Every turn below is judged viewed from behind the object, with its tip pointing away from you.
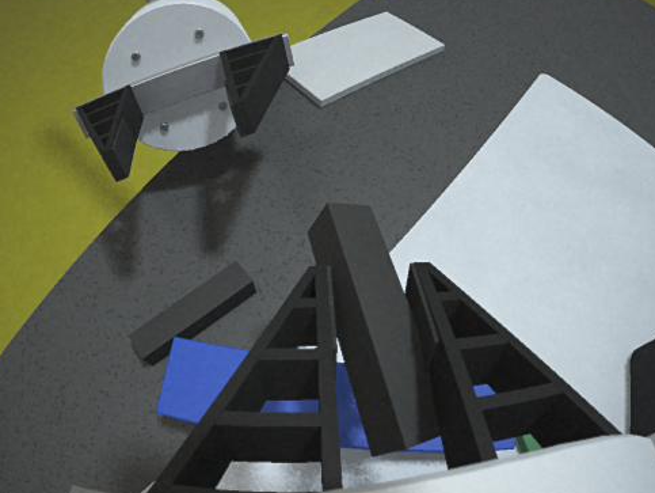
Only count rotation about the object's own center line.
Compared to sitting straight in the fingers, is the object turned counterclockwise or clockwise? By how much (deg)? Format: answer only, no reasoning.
24° clockwise

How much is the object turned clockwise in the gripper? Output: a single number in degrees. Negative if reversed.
24
